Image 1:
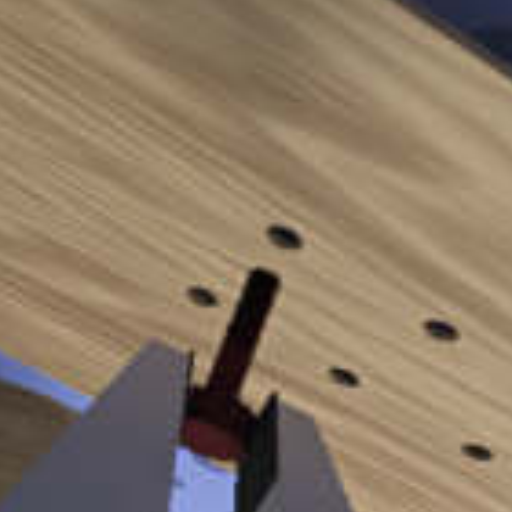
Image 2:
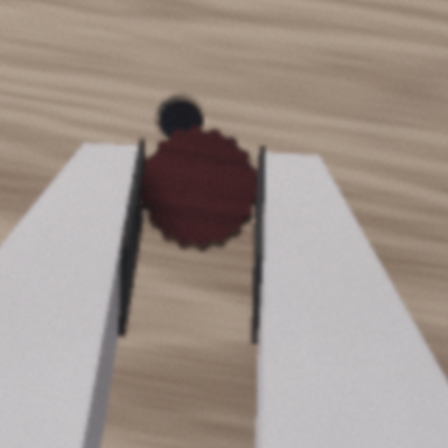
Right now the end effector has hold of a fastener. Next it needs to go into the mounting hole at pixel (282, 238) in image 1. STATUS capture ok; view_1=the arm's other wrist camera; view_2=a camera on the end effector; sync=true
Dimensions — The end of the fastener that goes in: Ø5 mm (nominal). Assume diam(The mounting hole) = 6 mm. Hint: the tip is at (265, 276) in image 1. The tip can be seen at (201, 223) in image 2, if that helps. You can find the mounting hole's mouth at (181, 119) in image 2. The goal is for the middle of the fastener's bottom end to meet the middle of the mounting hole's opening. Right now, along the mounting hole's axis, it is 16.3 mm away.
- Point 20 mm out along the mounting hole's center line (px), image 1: (241, 345)
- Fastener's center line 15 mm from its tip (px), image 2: (200, 202)
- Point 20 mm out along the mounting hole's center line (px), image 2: (177, 83)
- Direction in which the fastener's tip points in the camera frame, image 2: [-0.02, 0.31, 0.95]
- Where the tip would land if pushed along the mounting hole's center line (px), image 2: (203, 243)
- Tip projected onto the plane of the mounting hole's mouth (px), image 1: (300, 185)

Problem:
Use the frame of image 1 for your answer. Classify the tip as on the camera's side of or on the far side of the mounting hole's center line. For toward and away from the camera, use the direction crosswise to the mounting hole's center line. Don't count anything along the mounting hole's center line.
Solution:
Camera's side

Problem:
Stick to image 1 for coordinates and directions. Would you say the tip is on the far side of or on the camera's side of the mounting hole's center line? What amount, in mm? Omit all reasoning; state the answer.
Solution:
16.0 mm to the camera's side

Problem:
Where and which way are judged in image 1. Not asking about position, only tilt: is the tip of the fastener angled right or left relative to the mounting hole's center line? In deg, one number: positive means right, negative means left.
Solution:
0

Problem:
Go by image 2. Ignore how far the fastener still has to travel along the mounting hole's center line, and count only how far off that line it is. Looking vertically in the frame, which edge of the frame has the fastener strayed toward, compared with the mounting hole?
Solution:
The bottom edge

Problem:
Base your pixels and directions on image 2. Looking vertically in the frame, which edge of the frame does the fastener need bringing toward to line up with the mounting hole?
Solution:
The top edge
